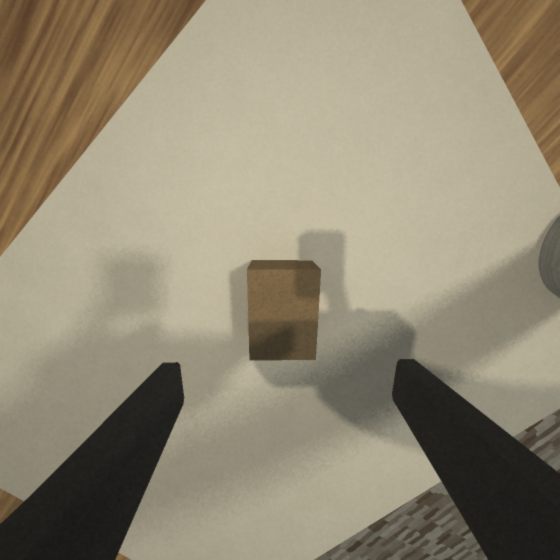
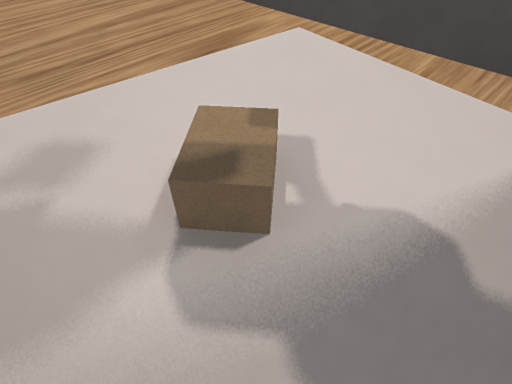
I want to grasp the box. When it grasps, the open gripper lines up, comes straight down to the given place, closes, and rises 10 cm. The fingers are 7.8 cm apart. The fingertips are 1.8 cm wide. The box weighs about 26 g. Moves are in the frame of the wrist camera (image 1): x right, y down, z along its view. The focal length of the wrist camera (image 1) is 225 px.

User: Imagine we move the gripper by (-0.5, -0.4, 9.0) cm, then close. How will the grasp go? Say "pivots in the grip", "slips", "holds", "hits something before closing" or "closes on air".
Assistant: holds
